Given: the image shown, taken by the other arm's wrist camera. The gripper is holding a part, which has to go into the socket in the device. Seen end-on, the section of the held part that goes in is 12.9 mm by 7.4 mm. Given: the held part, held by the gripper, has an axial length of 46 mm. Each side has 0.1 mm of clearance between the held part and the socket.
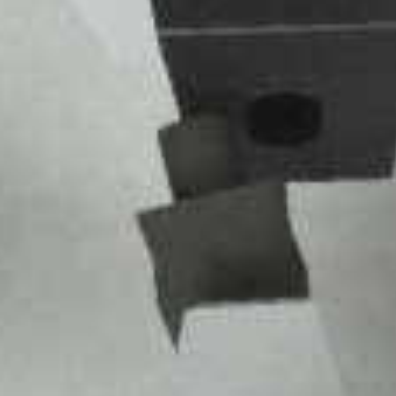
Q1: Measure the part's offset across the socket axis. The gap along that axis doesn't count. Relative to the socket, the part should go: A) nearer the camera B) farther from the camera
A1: B
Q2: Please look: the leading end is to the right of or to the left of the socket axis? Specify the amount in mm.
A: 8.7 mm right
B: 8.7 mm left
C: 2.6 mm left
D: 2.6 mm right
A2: B
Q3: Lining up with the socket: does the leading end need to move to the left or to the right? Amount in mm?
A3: Right, 8.7 mm
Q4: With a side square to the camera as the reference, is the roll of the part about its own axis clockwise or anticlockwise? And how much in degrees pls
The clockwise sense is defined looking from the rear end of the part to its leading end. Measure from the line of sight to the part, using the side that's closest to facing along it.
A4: Anticlockwise, 2.0 degrees
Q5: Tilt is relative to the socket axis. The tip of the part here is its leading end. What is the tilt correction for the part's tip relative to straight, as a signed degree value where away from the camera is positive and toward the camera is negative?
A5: +12.9°
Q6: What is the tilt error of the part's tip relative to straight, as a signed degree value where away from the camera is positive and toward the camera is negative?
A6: -12.9°
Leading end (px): [196, 129]
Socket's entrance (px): [284, 121]
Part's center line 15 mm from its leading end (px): [233, 278]
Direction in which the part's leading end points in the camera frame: [-0.24, -0.97, -0.03]
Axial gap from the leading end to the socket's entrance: 1.8 mm
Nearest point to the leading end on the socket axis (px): [284, 138]
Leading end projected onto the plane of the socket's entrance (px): [195, 111]
